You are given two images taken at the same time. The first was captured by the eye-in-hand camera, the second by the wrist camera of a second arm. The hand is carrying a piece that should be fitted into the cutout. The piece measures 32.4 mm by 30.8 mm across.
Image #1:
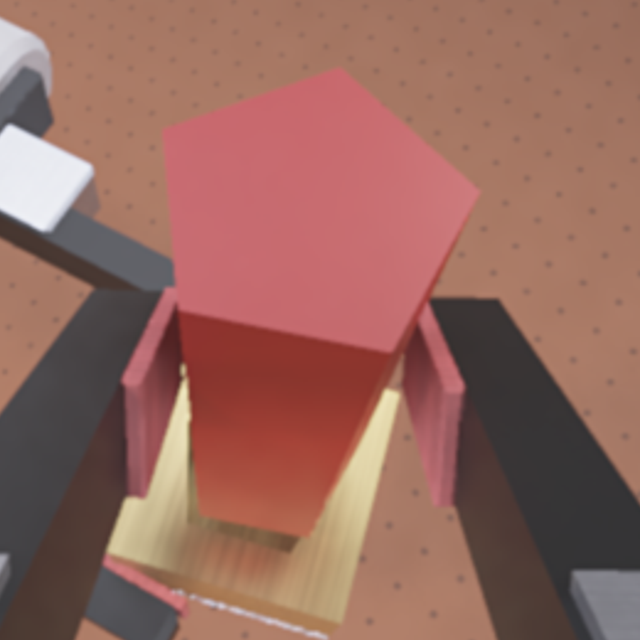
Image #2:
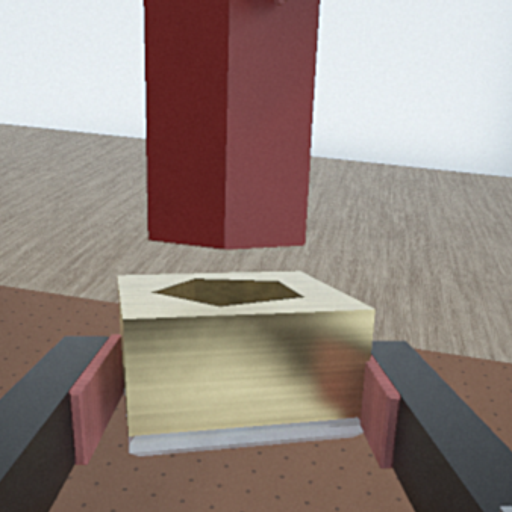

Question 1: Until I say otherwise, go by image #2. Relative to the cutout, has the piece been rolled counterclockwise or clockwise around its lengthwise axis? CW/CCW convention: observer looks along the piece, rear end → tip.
Counterclockwise

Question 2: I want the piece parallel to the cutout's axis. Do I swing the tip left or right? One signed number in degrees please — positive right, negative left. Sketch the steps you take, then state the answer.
Tip at (227, 240)
30 mm back along its center line: (230, 86)
If it were straight, that would be at (228, 86)
The difference has a component of 2.4 px right
At about 5.07 px/mm, that's 2.4 / 5.07 = 0.5 mm
Its rear end leans asin(0.5 / 30) = 1° that way, so its tip points left
Answer: 1

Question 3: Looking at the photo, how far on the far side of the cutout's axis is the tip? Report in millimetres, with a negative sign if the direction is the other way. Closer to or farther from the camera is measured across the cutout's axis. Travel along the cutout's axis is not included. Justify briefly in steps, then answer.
Image #2: tip at (227, 240), cutout at (229, 290)
Image #1: tip at (269, 453), cutout at (259, 469)
Let g be the gap along the axis, d the offset away from image #2's camera, and s the offset to the right in image #2
s ≈ -0.6 mm
In image #2 it looks 10.6 mm out along the axis: 0.98 g + 0.19 d = 10.6
In image #1 it looks 1.3 mm across the axis (right is positive): 0.94 d - 0.33 s = 1.3
Solving: g = 10.6 mm, d = 1.2 mm
Answer: 1.2

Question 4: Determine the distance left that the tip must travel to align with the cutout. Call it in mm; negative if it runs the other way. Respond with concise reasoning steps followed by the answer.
Tip at (227, 240), cutout at (229, 290)
Gap along the axis ≈ 10.5 mm
Pushed straight in, it lands at (226, 289)
Its miss has a component of 3.0 px left
Scale that way ≈ 4.58 px/mm
Offset = 3.0 / 4.58 = 0.7 mm
Answer: -0.7

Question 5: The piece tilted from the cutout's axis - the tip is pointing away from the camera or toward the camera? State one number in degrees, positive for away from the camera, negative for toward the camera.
0

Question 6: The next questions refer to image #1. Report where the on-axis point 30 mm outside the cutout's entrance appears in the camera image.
(267, 419)

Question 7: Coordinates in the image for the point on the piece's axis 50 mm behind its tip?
(286, 350)

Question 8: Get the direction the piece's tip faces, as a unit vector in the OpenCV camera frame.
[-0.05, 0.38, 0.92]

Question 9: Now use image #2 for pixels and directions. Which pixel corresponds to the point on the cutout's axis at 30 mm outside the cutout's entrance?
(231, 143)

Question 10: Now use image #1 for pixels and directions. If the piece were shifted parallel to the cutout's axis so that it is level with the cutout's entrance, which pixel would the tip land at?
(266, 469)
